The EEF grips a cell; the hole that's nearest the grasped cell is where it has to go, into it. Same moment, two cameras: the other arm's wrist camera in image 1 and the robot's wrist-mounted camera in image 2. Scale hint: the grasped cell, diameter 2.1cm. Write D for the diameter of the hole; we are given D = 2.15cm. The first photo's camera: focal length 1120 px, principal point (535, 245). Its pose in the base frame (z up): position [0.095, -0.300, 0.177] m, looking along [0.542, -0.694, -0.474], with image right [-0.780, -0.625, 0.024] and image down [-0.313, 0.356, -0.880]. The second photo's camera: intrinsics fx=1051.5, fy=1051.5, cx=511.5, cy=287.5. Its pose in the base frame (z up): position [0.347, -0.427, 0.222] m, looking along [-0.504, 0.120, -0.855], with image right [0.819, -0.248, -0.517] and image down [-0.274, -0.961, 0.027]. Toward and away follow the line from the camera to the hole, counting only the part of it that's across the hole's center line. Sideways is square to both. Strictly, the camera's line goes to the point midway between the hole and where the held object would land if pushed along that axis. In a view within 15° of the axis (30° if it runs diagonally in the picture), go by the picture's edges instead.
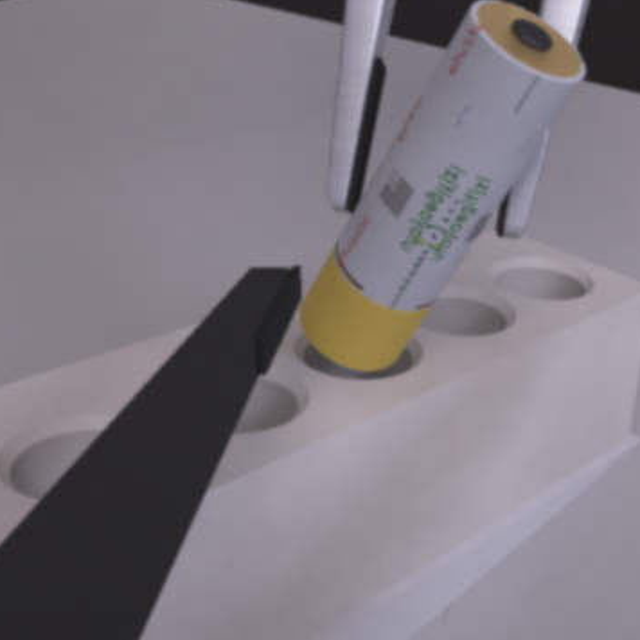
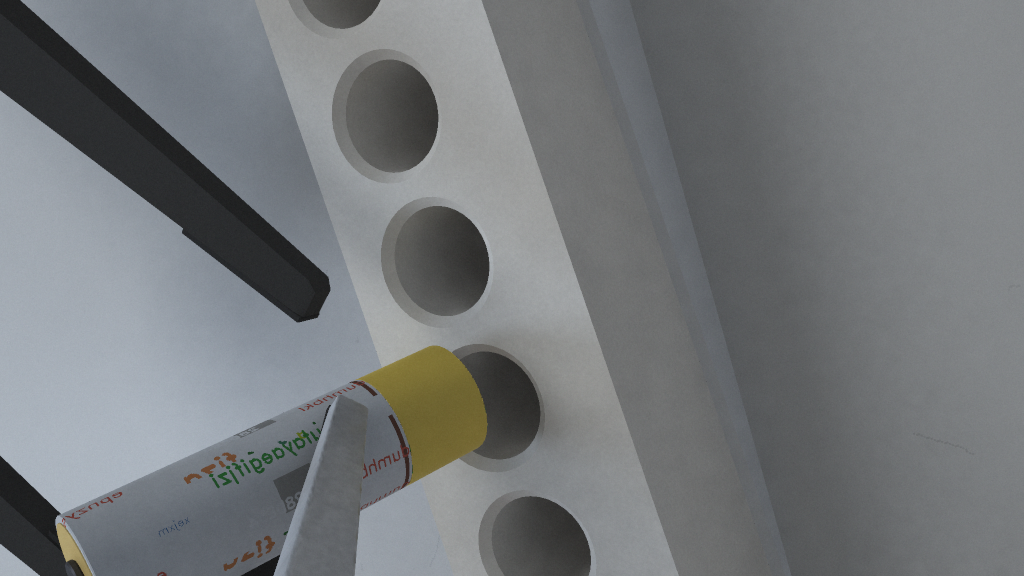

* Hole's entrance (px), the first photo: (359, 348)
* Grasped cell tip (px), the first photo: (350, 330)
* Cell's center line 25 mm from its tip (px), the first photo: (407, 237)
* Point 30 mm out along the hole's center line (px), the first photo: (369, 206)
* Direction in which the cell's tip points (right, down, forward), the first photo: [-0.49, 0.70, 0.51]
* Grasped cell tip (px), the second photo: (453, 396)
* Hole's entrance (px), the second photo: (485, 408)
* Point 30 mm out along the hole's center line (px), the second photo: (396, 458)
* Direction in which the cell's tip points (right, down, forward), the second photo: [0.77, -0.34, 0.55]
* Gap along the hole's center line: 6.2 mm
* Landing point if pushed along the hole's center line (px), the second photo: (470, 388)
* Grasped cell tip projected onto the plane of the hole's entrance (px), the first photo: (348, 358)
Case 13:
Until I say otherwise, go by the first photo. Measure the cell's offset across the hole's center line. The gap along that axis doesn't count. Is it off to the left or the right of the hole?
left
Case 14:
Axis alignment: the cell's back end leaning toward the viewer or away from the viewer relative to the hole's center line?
Toward
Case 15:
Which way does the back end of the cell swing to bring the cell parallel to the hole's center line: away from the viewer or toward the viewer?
Away
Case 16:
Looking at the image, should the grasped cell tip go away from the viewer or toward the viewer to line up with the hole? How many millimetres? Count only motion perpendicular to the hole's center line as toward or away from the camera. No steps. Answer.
4.5 mm away
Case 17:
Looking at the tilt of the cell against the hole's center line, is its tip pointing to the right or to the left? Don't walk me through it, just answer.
Left
